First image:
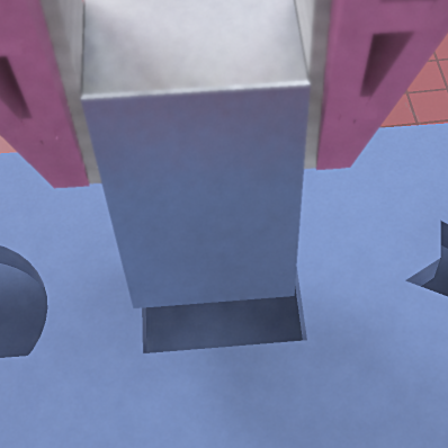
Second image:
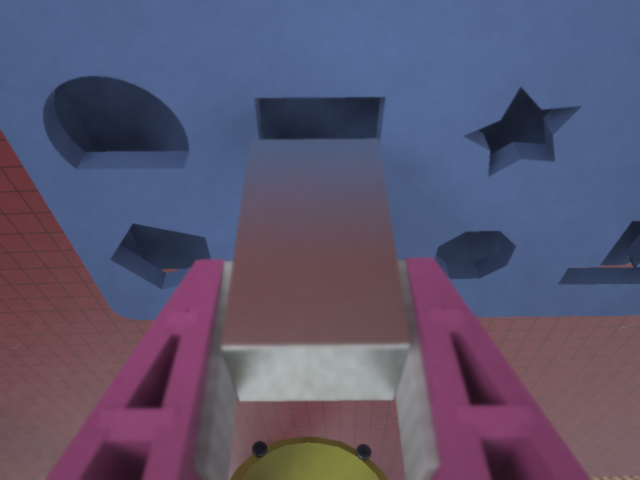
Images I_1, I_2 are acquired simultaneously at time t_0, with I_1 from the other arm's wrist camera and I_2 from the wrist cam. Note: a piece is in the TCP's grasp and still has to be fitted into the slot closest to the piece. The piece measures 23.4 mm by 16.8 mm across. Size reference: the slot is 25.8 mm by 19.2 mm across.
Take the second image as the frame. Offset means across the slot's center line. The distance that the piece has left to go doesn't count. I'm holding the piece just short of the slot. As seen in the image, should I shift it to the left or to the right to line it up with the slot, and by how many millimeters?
To the right, 1 mm
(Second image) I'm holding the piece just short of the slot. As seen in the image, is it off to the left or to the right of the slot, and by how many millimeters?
To the left, 1 mm
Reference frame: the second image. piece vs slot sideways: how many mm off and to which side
1 mm, left
